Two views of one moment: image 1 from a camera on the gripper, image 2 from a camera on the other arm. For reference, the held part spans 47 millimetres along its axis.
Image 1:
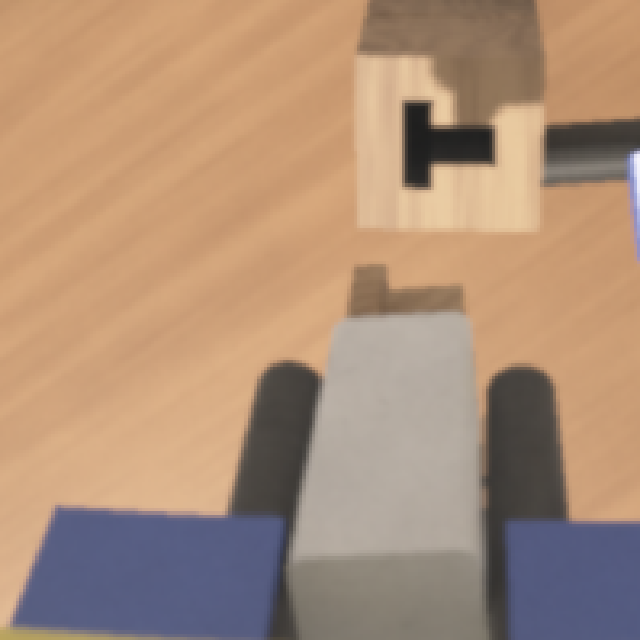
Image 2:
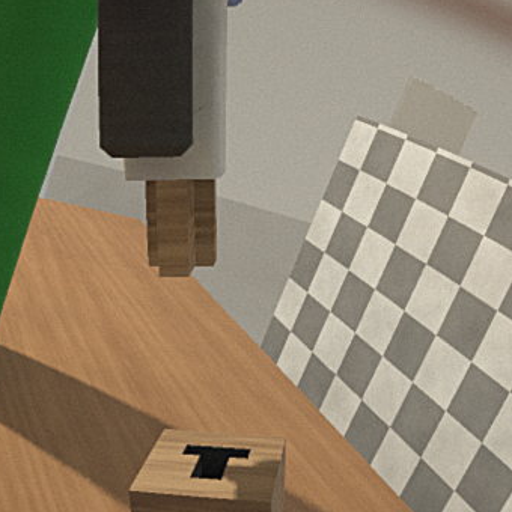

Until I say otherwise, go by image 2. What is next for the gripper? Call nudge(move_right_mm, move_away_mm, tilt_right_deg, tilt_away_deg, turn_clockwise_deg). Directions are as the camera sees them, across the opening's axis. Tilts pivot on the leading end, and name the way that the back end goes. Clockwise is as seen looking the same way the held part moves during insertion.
nudge(4.0, -4.1, 0, 0, 5)
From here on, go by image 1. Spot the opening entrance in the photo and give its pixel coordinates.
(449, 145)
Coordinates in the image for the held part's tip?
(412, 306)
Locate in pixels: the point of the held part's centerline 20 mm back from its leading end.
(405, 422)
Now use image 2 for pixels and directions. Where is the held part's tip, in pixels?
(179, 269)
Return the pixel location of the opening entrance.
(212, 462)
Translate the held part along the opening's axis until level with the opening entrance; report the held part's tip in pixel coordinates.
(186, 450)
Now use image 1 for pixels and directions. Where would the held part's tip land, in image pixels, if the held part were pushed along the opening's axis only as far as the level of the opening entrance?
(420, 185)
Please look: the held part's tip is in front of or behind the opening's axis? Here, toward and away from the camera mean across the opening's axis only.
Behind
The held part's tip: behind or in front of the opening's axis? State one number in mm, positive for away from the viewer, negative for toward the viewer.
4.9
